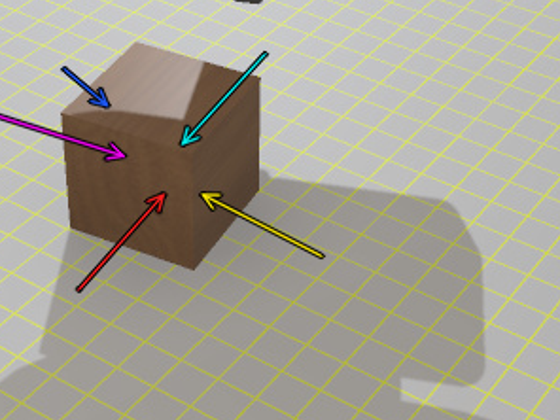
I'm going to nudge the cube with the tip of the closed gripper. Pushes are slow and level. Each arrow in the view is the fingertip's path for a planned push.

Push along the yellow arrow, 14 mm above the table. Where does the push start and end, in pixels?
From (321, 256) to (202, 194)

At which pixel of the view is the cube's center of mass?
(164, 153)

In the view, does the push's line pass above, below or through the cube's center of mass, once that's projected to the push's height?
Through it

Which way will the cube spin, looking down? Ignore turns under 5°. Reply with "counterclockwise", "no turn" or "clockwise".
no turn
